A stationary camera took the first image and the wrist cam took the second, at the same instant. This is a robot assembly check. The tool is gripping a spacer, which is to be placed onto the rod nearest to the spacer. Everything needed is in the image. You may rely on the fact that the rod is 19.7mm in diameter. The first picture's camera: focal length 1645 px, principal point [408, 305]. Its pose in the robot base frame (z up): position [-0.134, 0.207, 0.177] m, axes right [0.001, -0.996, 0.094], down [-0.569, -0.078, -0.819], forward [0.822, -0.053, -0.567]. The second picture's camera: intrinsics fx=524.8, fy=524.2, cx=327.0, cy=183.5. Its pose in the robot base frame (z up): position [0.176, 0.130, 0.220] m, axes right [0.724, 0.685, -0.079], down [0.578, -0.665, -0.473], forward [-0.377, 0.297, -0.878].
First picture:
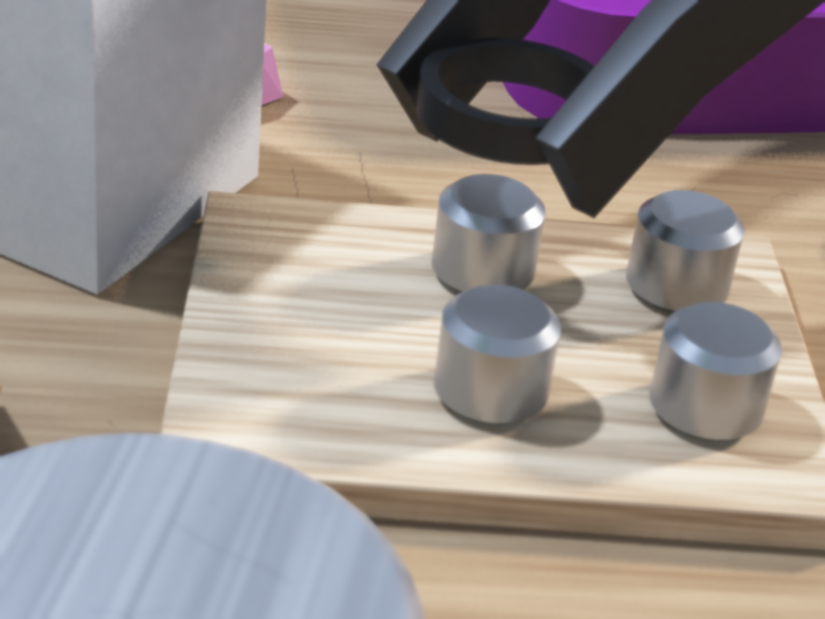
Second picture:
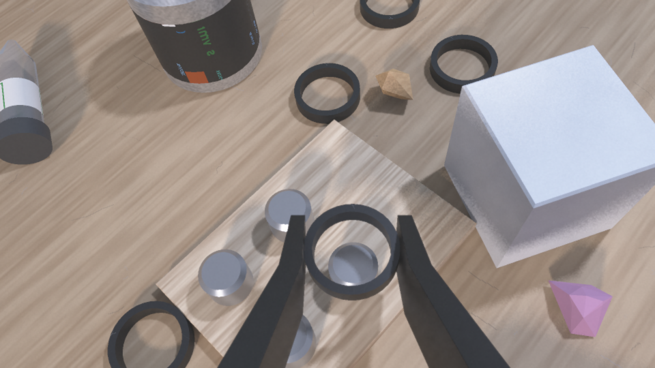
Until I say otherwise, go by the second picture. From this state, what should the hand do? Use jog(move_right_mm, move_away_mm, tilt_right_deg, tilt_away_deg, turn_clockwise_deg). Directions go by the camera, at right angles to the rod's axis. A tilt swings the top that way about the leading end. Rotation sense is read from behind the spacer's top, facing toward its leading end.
jog(-0.1, 2.1, 0, 0, 0)
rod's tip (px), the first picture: [493, 195]
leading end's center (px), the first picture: [510, 118]
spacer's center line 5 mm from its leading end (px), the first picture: [514, 92]
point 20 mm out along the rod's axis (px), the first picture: [507, 97]
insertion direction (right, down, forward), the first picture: [-0.09, 0.82, 0.57]
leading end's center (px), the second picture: [352, 254]
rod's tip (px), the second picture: [352, 263]
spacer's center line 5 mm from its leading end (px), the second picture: [351, 249]
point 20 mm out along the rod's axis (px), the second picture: [350, 244]
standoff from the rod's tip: 15 mm
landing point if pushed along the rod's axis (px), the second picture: [353, 268]
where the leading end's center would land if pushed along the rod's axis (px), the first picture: [500, 191]

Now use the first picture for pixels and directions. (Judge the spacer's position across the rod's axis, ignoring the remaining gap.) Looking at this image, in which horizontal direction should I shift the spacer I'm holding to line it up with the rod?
To the left.

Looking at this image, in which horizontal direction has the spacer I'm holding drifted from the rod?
To the right.
